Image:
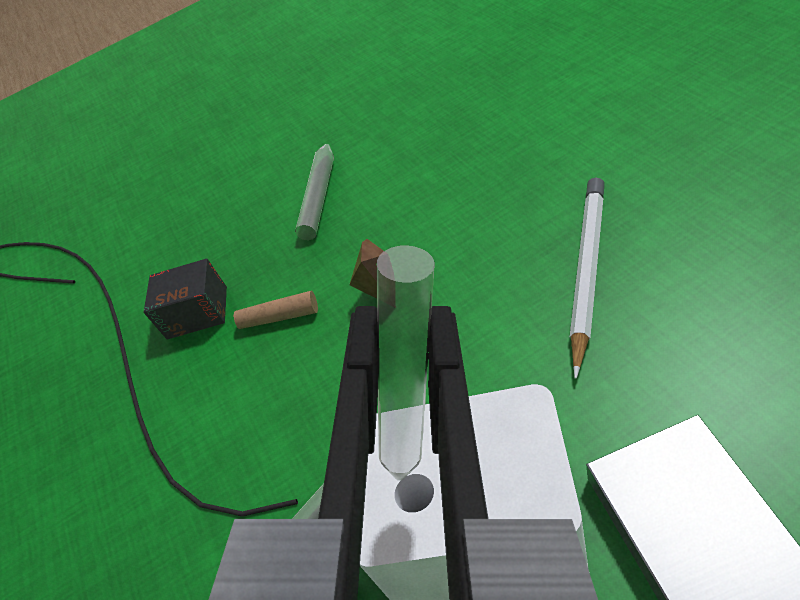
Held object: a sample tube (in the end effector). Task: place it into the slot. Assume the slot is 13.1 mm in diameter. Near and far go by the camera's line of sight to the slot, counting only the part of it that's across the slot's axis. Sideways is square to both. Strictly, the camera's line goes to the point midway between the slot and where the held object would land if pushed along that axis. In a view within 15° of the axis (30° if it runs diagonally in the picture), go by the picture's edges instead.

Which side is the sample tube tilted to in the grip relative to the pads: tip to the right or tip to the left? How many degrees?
Left, 1 deg

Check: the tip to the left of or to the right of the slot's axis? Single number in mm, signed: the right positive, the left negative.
-1.4

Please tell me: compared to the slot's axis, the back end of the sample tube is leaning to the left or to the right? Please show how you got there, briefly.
Tip at (399, 476)
50 mm back along its center line: (402, 365)
If it were straight, that would be at (348, 387)
The difference has a component of 58.6 px to the right
At about 4.05 px/mm, that's 58.6 / 4.05 = 14.5 mm
Its back end leans asin(14.5 / 50) = 17° that way, so its tip points to the left
So: Right

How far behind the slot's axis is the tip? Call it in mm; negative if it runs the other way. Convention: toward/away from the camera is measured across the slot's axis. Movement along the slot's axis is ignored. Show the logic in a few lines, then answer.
Tip at (399, 476), slot at (414, 492)
Gap along the axis ≈ 16.1 mm
Pushed straight in, it lands at (412, 498)
Its miss has a component of 3.6 px toward the viewer
Scale that way ≈ 2.86 px/mm
Offset = 3.6 / 2.86 = 1.3 mm
So: -1.3
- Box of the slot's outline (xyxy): [394, 473, 434, 512]
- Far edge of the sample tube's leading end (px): (397, 472)
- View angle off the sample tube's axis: 33 deg
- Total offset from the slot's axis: 1.8 mm
